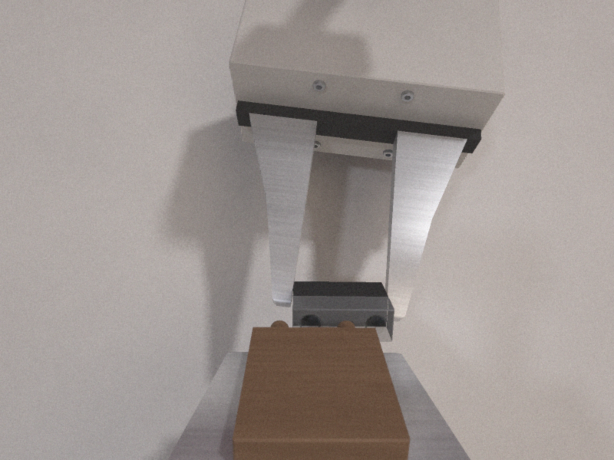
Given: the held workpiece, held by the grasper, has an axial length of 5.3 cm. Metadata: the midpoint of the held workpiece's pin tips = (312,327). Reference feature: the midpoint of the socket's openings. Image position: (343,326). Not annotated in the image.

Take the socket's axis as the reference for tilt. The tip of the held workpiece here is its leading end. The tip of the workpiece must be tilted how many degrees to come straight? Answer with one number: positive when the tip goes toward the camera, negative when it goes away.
-3°
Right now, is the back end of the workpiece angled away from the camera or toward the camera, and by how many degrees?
Away from the camera, 3 degrees
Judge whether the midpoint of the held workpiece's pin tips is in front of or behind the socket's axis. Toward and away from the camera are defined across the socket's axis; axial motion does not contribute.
In front
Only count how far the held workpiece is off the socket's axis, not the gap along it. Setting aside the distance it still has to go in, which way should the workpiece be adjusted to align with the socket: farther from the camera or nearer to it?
Farther
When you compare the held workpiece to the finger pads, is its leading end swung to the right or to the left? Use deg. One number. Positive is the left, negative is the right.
0
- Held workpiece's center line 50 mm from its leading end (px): (320,453)
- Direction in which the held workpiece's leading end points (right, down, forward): [-0.02, -0.32, 0.95]
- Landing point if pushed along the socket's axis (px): (312,326)
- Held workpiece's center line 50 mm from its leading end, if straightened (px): (319,441)
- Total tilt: 3 degrees
